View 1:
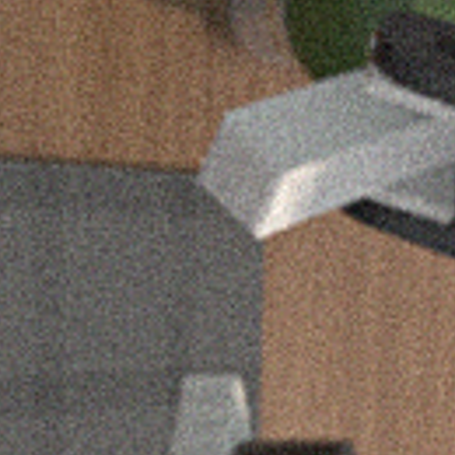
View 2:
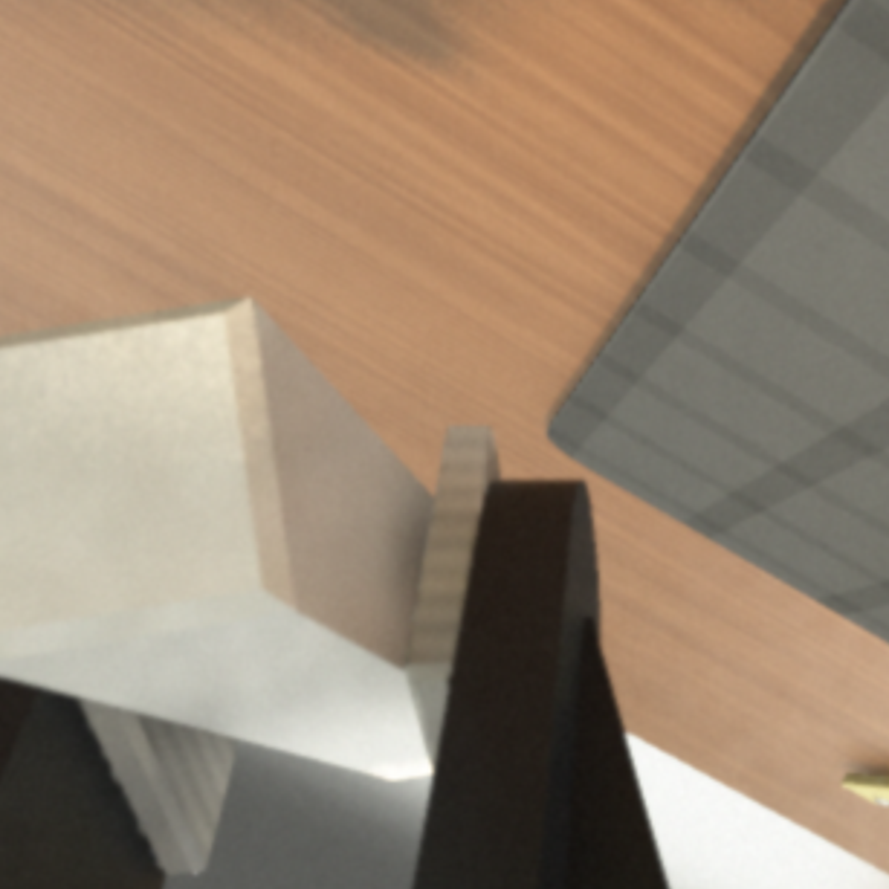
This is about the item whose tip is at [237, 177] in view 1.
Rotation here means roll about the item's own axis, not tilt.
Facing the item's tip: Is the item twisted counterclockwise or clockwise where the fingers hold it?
Clockwise
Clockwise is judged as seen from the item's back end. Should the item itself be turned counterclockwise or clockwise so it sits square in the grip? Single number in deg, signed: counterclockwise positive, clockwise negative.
-9
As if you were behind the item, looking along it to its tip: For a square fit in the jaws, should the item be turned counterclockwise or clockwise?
Clockwise
